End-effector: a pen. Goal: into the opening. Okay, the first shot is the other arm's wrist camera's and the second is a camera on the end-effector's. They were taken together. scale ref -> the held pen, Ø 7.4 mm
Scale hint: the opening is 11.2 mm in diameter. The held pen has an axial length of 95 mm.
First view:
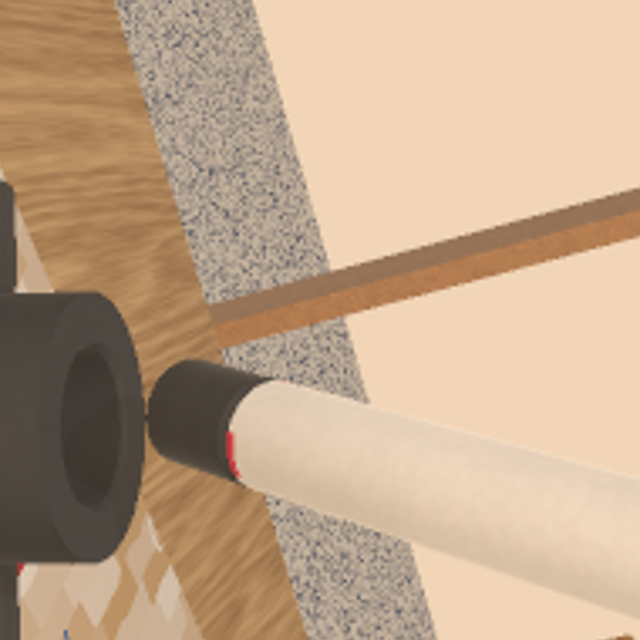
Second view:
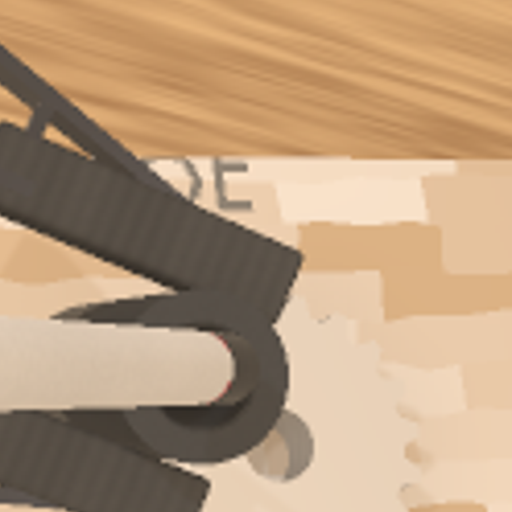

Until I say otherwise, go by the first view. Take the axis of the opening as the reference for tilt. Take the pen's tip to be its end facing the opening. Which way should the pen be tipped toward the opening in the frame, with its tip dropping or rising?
dropping
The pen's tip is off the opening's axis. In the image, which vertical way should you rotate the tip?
Down
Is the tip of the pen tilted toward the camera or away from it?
away
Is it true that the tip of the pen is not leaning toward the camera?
Yes
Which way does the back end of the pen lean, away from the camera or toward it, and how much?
Toward the camera, 32 degrees.
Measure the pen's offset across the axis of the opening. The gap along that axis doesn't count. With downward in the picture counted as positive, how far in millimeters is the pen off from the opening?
-1 mm
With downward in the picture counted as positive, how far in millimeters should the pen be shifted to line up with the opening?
+1 mm
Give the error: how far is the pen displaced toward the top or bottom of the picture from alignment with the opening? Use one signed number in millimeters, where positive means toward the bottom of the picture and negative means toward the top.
-1 mm
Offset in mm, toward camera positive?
-1 mm
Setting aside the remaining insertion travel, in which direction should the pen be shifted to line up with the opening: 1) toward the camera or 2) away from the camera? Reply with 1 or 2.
1
